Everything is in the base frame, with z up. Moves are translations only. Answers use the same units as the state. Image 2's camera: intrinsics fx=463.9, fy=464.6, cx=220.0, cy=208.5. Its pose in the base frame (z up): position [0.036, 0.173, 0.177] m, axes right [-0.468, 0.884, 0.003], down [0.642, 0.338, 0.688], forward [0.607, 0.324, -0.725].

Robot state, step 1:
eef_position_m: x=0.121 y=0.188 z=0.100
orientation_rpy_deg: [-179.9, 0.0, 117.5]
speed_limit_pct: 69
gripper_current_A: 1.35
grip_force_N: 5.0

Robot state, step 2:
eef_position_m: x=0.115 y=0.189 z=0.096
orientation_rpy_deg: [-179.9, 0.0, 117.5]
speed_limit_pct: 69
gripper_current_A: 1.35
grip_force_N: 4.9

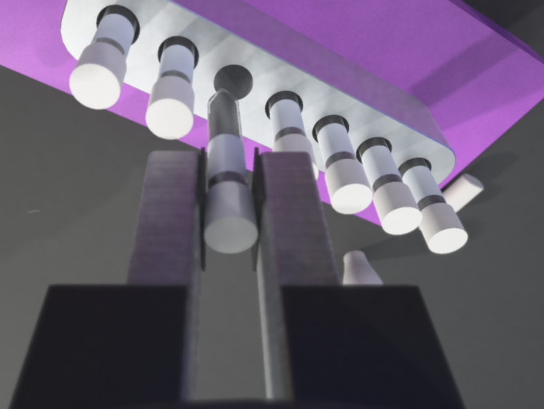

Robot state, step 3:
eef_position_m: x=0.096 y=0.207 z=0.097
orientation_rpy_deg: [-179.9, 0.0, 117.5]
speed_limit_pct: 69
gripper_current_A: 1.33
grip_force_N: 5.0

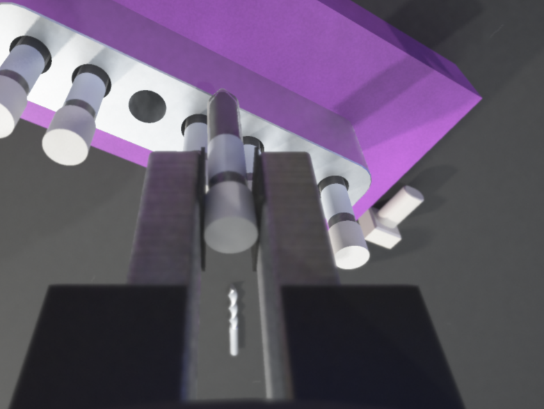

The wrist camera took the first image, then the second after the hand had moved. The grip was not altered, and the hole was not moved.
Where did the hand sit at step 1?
x=0.121 y=0.188 z=0.100
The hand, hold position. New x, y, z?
x=0.096 y=0.207 z=0.097
